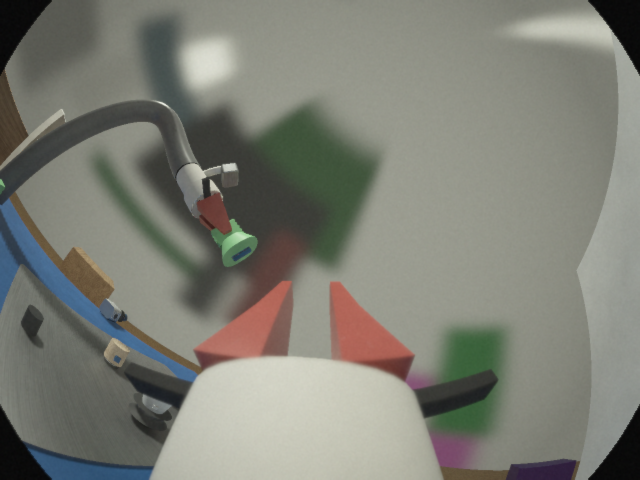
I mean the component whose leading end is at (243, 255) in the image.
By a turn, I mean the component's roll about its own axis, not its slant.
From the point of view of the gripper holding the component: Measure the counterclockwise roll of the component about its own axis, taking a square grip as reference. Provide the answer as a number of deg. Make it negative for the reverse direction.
-3.7
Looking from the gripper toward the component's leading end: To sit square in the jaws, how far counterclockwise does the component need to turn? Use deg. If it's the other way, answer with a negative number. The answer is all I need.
3.7
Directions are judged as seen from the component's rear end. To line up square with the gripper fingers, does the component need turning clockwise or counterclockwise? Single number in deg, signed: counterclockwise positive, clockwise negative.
3.7
